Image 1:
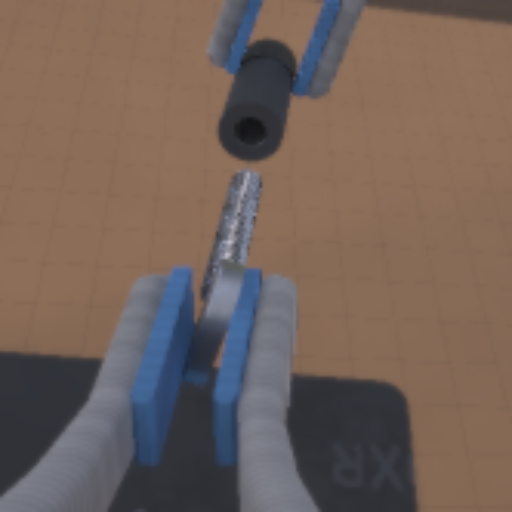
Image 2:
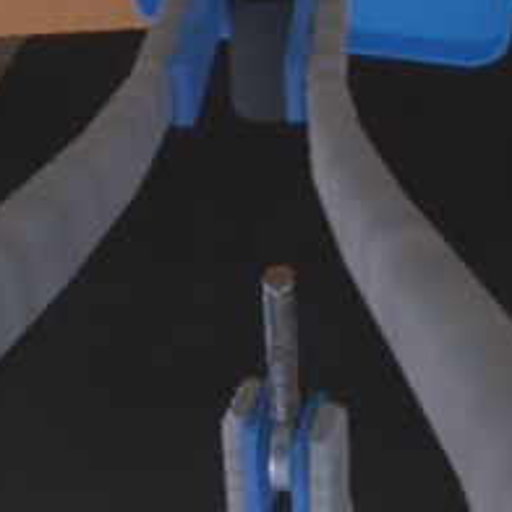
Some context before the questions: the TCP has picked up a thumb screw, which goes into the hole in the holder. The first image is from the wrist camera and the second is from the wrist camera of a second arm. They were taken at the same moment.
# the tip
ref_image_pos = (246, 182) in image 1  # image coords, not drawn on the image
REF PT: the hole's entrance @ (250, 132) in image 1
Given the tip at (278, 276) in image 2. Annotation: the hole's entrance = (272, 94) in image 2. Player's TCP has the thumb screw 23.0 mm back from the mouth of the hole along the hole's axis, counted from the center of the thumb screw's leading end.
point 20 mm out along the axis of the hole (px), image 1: (231, 205)
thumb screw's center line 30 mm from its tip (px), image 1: (206, 346)
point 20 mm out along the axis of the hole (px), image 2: (277, 222)
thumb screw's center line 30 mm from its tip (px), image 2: (286, 449)
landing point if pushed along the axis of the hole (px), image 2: (271, 126)
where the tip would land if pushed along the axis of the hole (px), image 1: (267, 101)
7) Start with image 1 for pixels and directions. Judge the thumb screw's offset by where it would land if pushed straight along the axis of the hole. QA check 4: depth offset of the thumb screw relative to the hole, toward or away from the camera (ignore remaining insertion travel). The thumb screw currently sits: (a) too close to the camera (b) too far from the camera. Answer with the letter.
a
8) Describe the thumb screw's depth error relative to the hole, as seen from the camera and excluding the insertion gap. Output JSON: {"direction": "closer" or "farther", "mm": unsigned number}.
{"direction": "closer", "mm": 5.5}
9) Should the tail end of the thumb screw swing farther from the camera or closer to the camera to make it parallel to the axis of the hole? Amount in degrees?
0.0 degrees
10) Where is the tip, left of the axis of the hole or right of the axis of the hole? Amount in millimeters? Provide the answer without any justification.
right, 1.2 mm
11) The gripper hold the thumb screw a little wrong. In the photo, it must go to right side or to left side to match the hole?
Left side
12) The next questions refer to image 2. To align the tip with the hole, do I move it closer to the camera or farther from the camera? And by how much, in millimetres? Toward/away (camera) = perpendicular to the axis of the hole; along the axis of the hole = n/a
farther, 5.6 mm
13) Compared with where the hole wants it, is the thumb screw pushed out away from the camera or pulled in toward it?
Pulled in
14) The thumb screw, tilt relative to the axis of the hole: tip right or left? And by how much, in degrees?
0.0 degrees
